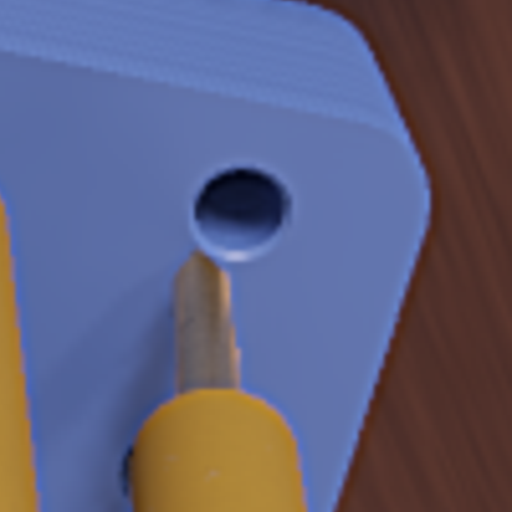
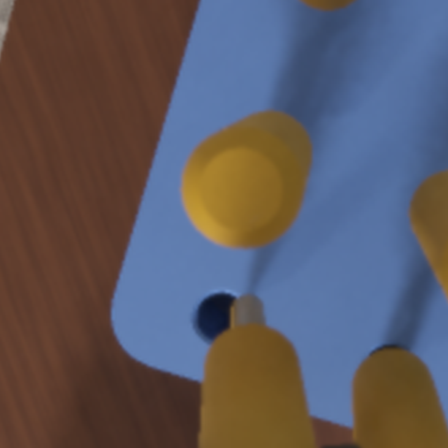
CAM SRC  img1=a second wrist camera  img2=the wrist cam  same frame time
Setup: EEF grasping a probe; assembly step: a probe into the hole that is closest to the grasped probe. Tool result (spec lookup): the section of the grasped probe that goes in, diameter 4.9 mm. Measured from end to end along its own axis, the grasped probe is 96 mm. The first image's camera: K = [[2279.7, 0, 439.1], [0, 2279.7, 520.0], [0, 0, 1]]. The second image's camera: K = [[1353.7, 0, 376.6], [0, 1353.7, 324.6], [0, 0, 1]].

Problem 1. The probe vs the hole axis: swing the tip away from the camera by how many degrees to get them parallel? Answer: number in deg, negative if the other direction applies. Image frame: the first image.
-5.1
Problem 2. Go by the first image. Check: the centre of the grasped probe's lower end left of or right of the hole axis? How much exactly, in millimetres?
Left, 4 mm
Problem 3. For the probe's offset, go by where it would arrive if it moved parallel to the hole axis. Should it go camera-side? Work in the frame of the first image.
Yes.
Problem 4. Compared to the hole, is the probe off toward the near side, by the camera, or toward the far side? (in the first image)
Toward the far side, 2 mm.
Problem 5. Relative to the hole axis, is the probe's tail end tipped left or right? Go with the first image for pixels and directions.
Left
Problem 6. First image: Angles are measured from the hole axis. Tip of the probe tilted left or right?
Right
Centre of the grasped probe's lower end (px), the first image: x=197, y=252
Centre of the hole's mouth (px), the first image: x=240, y=214
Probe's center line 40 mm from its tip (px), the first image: x=216, y=480
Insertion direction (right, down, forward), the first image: [-0.20, -0.56, 0.80]
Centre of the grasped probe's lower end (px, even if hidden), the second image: x=247, y=298
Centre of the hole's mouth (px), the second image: x=221, y=318
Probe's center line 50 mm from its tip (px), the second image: x=254, y=401
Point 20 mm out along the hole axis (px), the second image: x=209, y=344
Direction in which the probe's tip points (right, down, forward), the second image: [-0.11, -0.26, 0.96]
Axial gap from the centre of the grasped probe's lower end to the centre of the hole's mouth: 0 mm
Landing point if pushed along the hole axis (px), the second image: x=247, y=297
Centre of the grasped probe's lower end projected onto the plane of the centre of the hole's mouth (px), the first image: x=197, y=251
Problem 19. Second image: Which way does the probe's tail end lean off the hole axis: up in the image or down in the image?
Down
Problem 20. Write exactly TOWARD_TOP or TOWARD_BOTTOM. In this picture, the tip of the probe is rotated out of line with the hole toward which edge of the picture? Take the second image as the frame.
TOWARD_TOP
